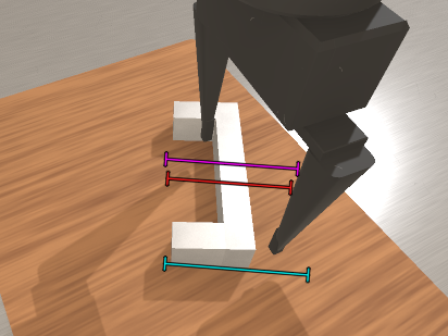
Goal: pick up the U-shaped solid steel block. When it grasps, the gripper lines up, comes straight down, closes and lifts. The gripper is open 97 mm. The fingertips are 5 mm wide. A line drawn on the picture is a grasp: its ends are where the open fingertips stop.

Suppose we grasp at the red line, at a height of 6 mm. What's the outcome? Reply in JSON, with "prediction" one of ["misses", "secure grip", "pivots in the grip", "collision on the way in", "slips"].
{"prediction": "secure grip"}
